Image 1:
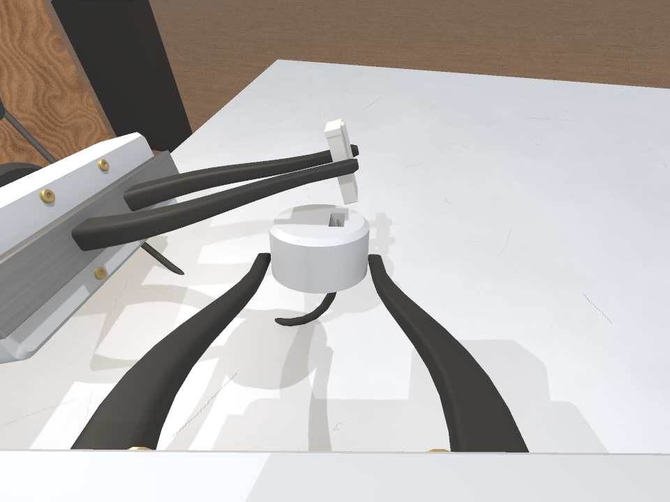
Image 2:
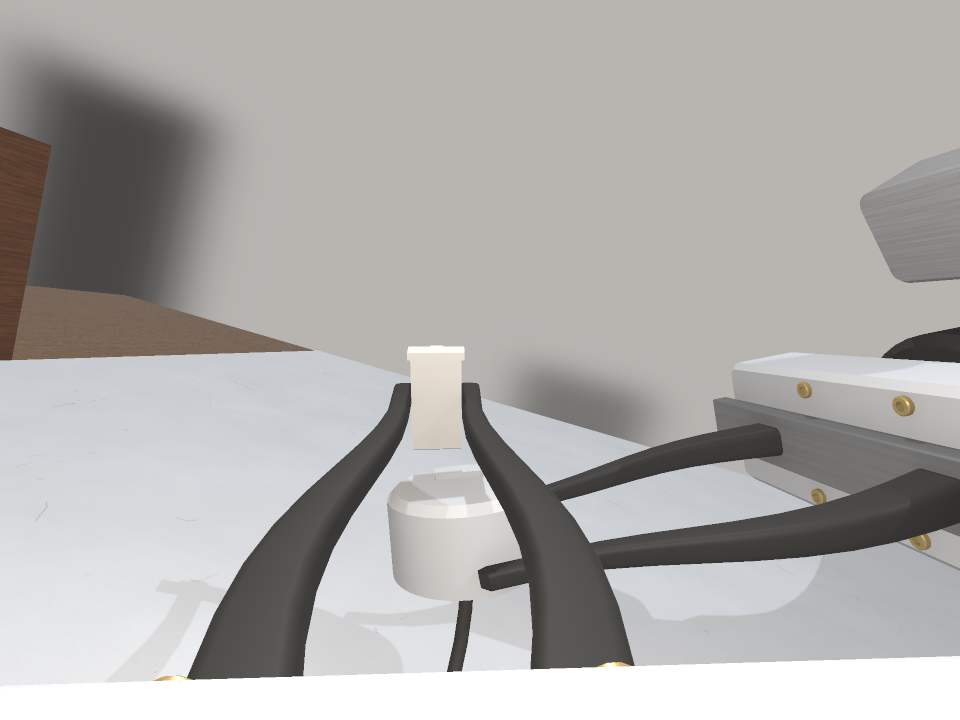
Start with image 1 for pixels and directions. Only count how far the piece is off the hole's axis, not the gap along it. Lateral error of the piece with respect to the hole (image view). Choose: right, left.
Right
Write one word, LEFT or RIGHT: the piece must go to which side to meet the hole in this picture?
LEFT
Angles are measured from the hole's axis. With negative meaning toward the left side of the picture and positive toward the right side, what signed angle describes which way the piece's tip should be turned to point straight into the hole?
-14.9°
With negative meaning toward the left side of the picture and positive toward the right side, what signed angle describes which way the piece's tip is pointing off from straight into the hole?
+14.9°
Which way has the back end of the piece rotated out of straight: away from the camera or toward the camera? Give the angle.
Toward the camera, 3.7°
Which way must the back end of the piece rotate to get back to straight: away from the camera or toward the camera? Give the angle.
Away from the camera, 3.7°
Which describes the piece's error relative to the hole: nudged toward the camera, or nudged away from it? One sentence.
It's nudged away from the camera.
